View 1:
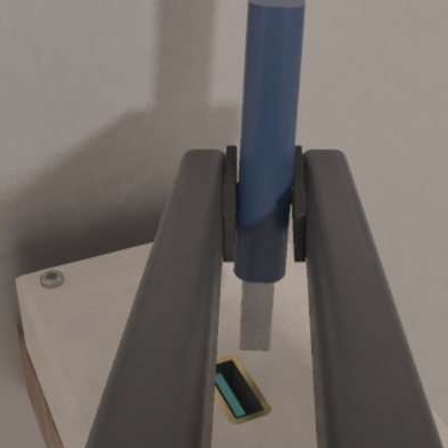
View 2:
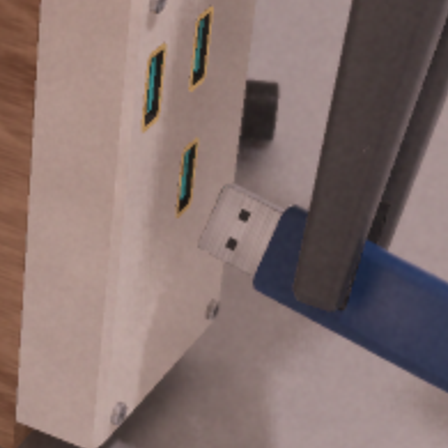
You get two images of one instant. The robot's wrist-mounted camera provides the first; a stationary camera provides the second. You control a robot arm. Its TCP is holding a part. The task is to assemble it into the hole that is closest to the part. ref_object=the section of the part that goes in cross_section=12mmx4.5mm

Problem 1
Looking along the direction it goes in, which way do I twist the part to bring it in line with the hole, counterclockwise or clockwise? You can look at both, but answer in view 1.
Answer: Twist it 25° counterclockwise.
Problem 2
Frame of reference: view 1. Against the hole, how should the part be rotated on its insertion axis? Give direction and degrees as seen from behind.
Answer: Anticlockwise 25°
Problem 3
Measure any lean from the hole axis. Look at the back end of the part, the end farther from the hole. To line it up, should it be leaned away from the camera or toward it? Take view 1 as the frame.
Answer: Toward it
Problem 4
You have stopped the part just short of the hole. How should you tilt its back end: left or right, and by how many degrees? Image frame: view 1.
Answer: Left, 4°
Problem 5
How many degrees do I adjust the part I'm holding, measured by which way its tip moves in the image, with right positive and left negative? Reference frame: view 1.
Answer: 4°
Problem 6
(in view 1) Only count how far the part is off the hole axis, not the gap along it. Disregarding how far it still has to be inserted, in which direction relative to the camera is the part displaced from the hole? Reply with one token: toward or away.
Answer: away
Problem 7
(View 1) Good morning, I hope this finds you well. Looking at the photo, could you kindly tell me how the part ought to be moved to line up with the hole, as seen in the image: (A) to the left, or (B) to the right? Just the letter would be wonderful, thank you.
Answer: A
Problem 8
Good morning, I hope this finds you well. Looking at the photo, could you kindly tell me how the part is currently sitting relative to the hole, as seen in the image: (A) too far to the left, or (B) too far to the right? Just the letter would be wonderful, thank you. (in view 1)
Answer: B
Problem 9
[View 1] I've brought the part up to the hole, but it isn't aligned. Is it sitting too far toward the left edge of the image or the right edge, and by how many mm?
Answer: The right edge, 3.3 mm
